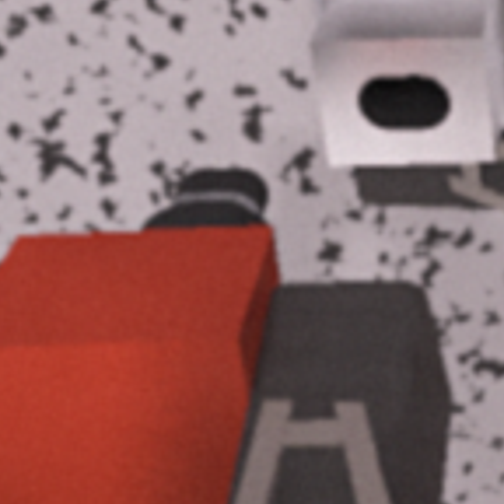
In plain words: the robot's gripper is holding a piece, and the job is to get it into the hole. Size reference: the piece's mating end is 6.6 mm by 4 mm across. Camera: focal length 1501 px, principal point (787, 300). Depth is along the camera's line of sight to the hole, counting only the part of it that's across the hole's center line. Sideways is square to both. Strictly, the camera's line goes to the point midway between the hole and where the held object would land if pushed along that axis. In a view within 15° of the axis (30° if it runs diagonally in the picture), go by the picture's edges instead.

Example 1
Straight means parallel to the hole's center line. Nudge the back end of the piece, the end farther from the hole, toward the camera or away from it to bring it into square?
Away from it
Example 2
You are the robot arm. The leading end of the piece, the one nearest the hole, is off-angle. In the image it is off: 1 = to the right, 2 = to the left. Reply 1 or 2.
2
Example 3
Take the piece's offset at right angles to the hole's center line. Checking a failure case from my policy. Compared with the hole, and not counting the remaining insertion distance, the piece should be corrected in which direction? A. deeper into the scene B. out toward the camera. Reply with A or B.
B
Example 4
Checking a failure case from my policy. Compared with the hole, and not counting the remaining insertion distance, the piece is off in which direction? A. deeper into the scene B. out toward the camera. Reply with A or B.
A
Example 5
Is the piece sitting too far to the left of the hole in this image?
Yes
